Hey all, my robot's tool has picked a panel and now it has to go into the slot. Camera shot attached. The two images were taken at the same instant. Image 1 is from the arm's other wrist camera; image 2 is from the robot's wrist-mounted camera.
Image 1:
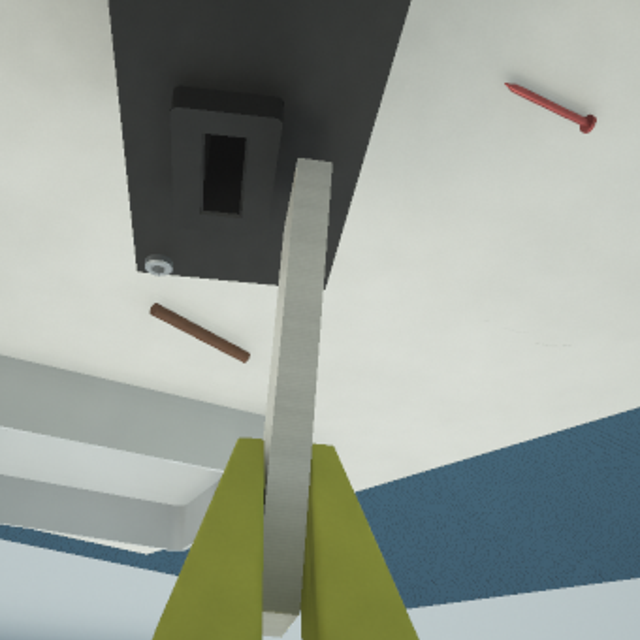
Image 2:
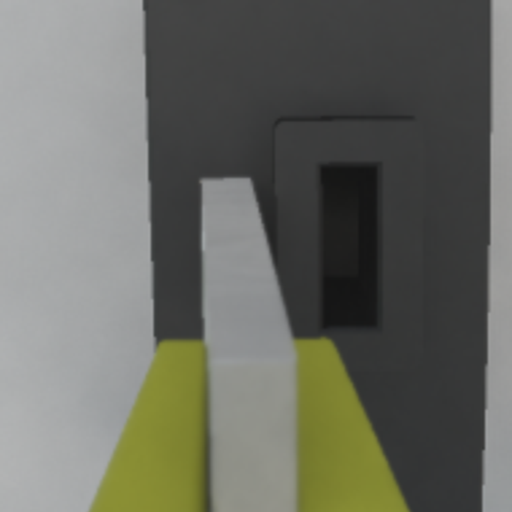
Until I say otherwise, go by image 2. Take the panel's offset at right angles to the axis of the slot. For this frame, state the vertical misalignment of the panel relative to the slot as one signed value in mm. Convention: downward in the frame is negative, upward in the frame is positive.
-0.7 mm
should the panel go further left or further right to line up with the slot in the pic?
further right
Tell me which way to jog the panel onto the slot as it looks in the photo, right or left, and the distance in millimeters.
Right, 15.7 millimeters
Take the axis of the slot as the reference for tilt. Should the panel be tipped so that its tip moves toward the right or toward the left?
Its tip should move toward the right.
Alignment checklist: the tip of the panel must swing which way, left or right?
right
